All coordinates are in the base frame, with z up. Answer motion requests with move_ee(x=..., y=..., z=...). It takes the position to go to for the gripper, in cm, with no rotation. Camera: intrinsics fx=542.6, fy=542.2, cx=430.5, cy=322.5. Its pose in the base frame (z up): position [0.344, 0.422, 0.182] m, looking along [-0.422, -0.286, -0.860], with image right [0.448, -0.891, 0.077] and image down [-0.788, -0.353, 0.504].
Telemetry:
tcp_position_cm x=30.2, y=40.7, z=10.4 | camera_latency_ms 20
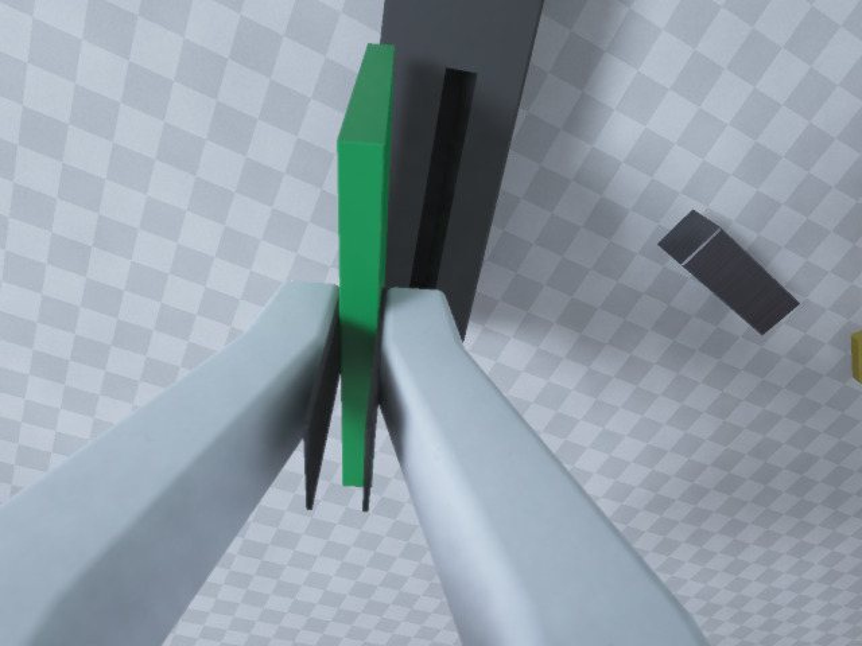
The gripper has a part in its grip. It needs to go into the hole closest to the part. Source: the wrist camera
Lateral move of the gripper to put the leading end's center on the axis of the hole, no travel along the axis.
move_ee(x=30.3, y=39.0, z=10.4)
